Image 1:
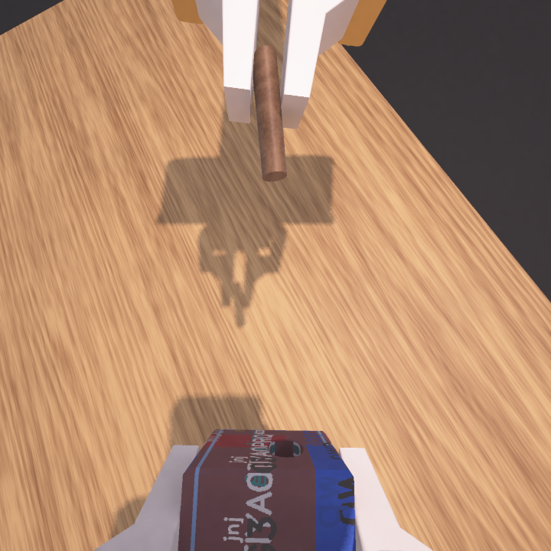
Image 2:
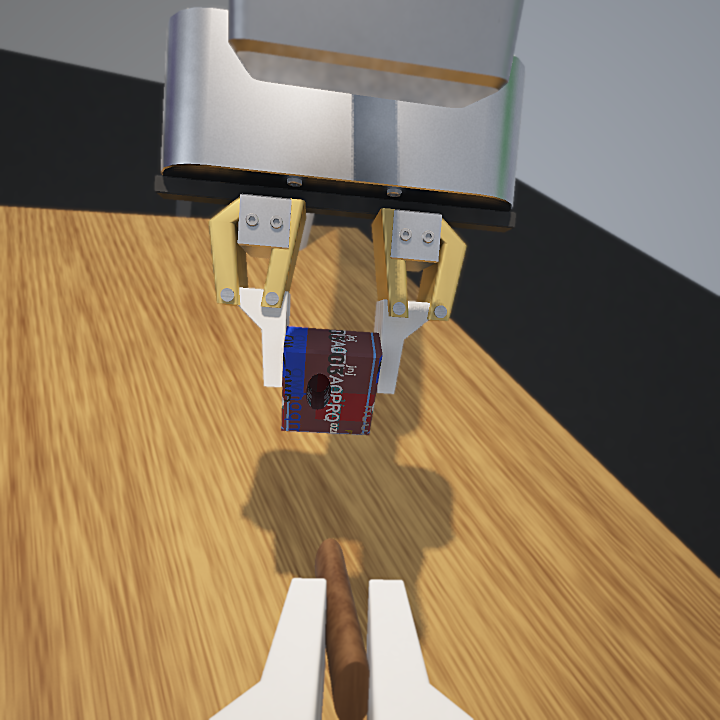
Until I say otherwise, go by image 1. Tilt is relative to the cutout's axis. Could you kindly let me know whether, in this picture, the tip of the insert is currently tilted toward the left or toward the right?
The tip is tilted toward the right.
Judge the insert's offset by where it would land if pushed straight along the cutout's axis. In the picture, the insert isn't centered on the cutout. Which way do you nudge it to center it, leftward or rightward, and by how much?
Rightward, 3.8 mm
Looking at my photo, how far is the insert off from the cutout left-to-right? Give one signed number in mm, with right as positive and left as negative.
-3.8 mm
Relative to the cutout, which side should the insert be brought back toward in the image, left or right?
Right
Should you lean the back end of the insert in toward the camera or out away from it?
away
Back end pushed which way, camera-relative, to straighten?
Away from the camera.
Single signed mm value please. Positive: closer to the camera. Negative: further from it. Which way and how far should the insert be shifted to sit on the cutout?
-4.5
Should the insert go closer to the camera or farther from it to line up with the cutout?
Farther
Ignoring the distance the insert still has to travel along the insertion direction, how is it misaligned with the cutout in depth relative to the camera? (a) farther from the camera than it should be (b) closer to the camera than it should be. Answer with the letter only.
b
